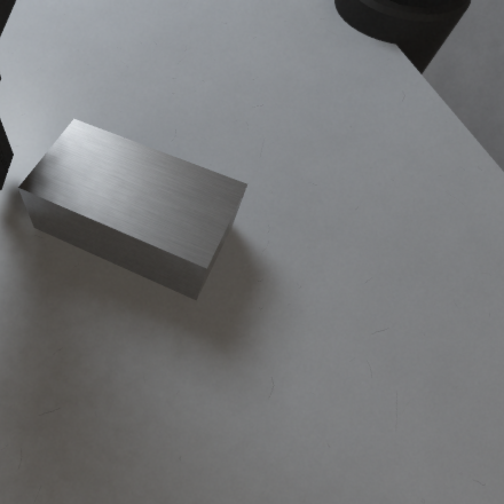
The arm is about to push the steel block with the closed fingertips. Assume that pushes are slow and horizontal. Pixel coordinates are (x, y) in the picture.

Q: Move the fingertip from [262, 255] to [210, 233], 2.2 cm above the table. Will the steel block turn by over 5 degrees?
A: No.
